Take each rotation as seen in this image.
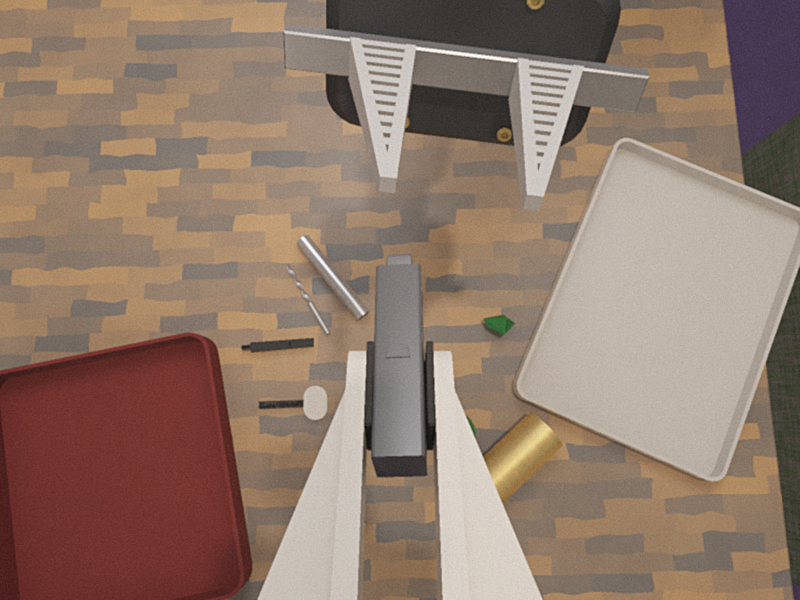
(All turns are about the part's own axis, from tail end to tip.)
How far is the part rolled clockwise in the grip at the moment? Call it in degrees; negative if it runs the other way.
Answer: -4.4
